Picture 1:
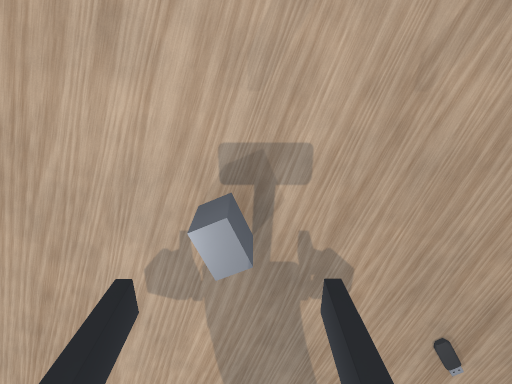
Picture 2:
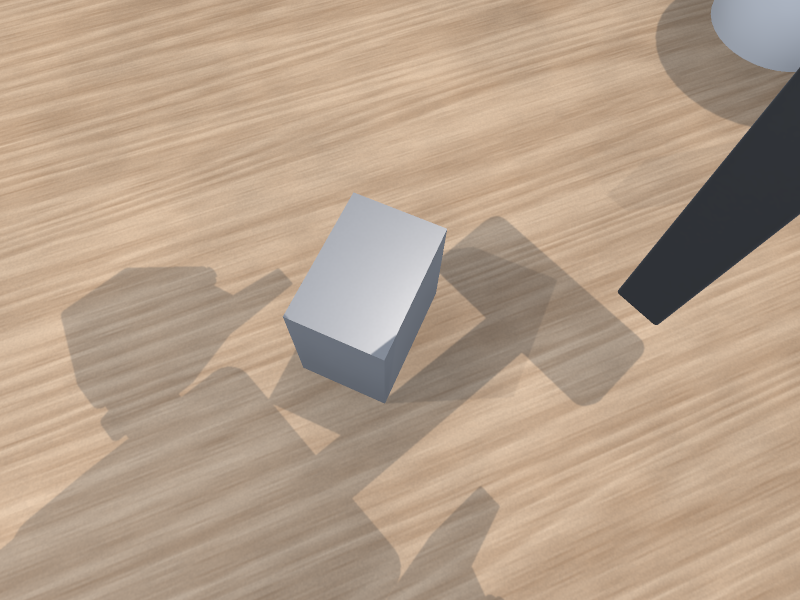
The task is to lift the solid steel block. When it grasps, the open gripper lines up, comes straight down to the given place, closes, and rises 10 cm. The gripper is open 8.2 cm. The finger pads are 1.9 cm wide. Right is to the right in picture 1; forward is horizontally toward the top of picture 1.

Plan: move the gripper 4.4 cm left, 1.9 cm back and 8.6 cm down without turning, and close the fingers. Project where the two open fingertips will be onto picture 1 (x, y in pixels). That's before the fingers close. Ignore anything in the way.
[124, 234] and [234, 234]

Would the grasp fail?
Yes.
